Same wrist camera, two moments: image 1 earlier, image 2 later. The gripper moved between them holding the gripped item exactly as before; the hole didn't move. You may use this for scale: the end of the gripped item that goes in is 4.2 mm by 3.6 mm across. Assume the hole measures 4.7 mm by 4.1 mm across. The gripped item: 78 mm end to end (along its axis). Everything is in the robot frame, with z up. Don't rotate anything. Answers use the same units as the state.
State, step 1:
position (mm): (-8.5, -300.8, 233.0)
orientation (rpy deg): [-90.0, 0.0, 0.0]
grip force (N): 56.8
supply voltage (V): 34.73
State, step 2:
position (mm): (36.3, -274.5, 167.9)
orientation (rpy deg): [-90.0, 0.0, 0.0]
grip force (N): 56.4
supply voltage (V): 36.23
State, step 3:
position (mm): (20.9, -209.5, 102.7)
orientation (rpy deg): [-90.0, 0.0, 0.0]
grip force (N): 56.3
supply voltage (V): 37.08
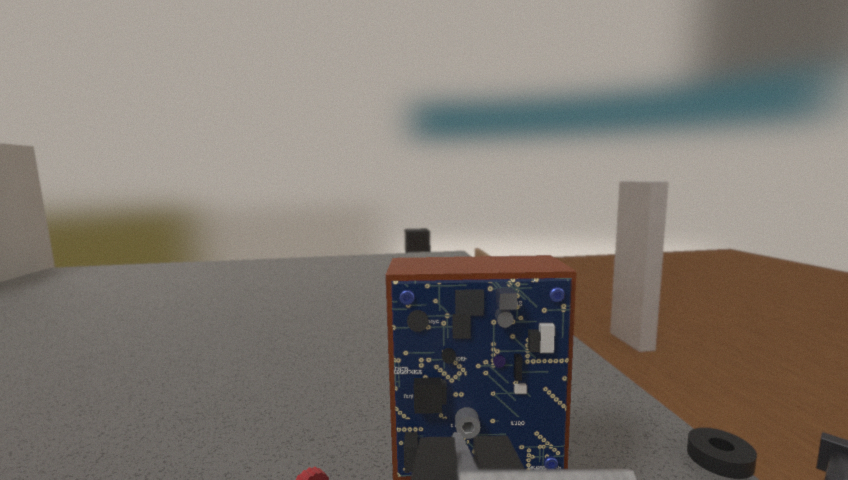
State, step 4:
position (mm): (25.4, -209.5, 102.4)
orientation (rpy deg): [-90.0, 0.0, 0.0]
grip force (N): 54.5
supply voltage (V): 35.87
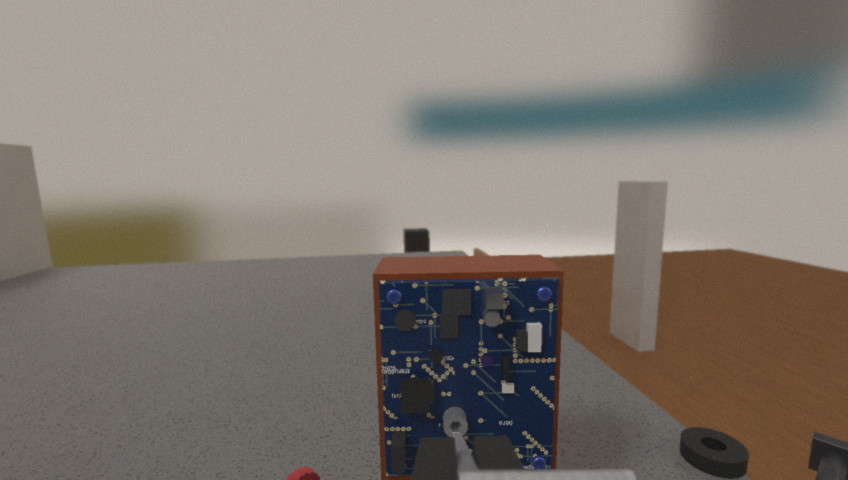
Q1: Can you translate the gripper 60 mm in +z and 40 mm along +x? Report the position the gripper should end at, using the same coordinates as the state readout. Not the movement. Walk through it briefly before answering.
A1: Now at (25.4, -209.5, 102.4)
Move by (40.0, 0.0, 60.0)
x: 25.4 + 40.0 = 65.4
y: -209.5 + 0.0 = -209.5
z: 102.4 + 60.0 = 162.4
=> (65.4, -209.5, 162.4)

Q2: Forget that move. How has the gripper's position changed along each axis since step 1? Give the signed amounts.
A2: (33.9, 91.3, -130.6)
